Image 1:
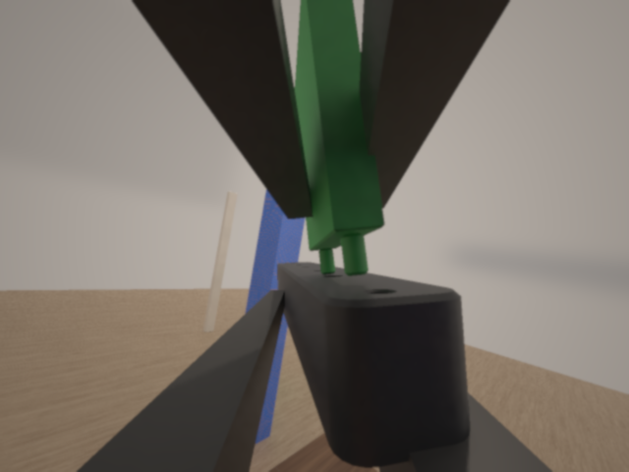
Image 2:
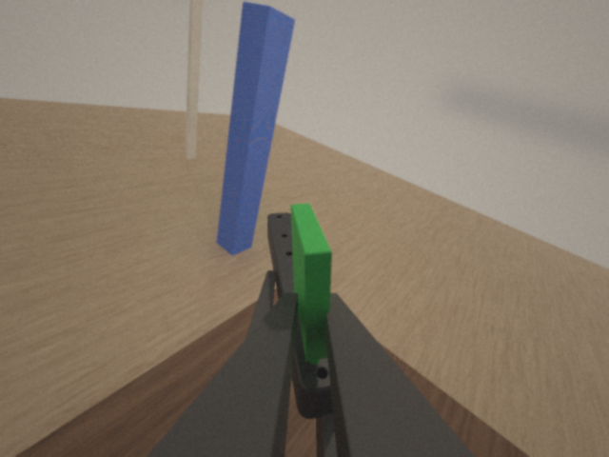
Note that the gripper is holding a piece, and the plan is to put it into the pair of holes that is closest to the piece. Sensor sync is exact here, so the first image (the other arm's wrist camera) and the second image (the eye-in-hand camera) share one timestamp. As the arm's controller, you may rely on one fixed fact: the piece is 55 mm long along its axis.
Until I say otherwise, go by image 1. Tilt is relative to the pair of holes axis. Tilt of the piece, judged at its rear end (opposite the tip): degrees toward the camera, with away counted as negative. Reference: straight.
-3.3°
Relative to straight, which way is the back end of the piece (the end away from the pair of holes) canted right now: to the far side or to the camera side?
Far side
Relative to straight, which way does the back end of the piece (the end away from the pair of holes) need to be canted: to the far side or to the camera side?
Camera side
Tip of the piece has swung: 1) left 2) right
2
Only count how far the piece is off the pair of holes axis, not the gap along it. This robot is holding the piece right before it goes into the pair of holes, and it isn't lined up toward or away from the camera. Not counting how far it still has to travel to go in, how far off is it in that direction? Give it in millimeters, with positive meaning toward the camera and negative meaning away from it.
-3.4 mm
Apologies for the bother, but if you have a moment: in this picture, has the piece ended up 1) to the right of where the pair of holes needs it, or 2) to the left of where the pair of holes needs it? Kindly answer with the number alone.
2
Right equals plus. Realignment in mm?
2.4 mm
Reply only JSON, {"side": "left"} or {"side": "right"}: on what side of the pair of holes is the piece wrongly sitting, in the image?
{"side": "left"}
